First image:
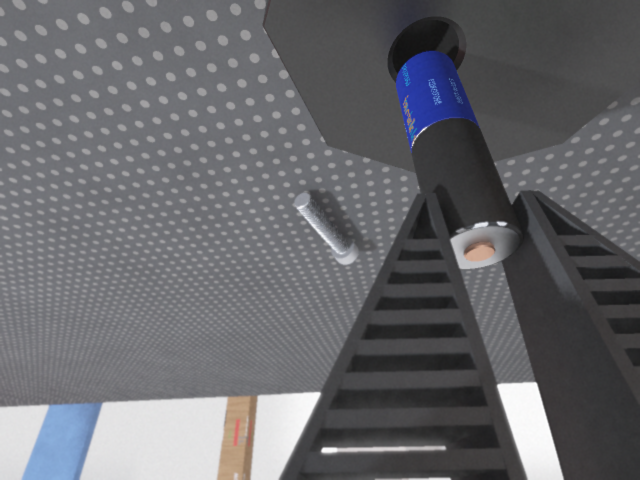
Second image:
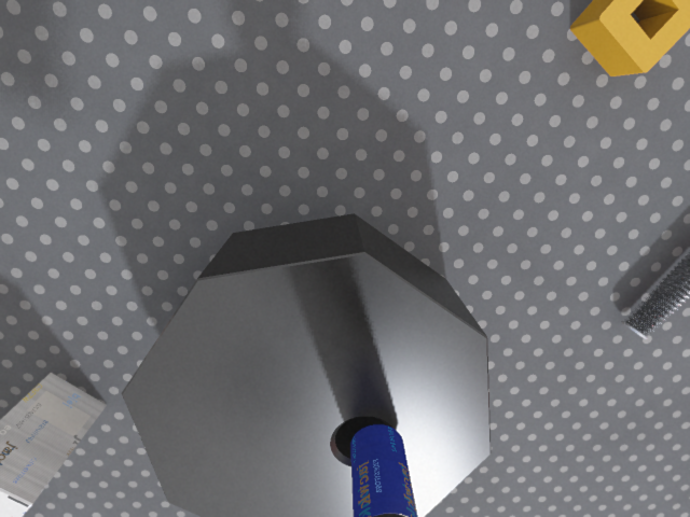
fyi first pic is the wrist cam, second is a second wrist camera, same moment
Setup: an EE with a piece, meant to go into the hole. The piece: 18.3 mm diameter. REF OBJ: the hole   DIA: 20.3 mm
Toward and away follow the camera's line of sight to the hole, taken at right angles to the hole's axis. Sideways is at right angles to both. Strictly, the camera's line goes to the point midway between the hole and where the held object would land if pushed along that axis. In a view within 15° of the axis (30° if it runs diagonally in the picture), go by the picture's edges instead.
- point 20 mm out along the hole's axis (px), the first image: [437, 96]
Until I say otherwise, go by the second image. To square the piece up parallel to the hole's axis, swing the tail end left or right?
right
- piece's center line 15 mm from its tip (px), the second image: [381, 483]
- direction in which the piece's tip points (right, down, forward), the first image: [-0.01, -0.82, 0.57]
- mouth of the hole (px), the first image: [426, 56]
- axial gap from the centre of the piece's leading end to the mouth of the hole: 4 mm
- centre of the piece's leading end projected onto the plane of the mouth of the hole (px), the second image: [375, 436]
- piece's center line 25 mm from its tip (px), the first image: [440, 129]
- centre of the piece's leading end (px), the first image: [424, 78]
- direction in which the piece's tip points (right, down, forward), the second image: [-0.01, -0.34, 0.94]
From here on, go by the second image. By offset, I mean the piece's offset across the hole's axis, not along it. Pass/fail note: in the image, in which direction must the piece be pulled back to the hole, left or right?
Left
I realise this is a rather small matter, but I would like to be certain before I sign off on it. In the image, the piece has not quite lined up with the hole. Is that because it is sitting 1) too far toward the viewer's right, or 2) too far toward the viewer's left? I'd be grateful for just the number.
1
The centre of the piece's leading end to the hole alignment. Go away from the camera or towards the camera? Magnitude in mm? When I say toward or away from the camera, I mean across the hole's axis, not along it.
2 mm away
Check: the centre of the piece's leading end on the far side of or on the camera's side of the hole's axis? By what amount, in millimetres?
2 mm to the camera's side
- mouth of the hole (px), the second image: [363, 442]
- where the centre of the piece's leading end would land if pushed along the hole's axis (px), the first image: [423, 71]
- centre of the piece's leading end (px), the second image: [377, 444]
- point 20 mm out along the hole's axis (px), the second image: [369, 493]
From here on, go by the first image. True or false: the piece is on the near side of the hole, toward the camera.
False
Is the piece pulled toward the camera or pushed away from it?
pushed
